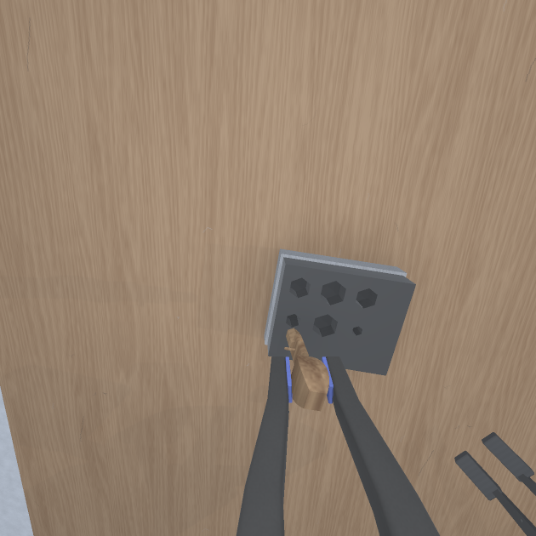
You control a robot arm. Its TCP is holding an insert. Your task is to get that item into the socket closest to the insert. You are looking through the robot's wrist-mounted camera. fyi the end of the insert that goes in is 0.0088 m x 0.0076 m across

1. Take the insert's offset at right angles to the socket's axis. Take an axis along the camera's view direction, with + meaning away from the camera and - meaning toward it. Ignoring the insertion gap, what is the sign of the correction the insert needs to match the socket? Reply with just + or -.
-
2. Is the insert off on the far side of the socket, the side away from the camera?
Yes
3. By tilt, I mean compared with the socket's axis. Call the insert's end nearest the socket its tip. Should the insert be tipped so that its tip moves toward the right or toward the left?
Its tip should move toward the right.
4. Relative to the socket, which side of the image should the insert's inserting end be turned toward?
Right
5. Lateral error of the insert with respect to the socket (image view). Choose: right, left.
Left
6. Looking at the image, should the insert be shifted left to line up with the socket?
No
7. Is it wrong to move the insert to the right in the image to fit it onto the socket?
No
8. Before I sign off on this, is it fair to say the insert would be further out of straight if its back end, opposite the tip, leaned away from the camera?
Yes
